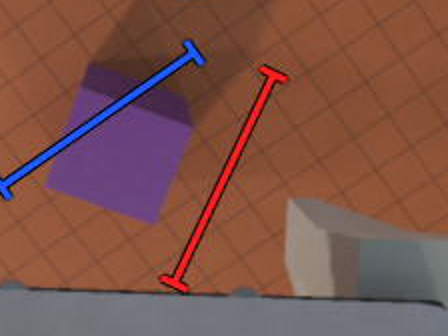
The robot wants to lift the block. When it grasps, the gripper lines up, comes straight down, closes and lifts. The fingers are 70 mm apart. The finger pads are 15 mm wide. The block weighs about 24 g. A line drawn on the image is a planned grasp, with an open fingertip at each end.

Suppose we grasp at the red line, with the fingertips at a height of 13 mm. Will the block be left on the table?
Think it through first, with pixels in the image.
Open fingertips: (174, 283) and (273, 74)
Way in: clear.
Between the pads: nothing. They close 9 mm to the side of it.
Answer: Yes.
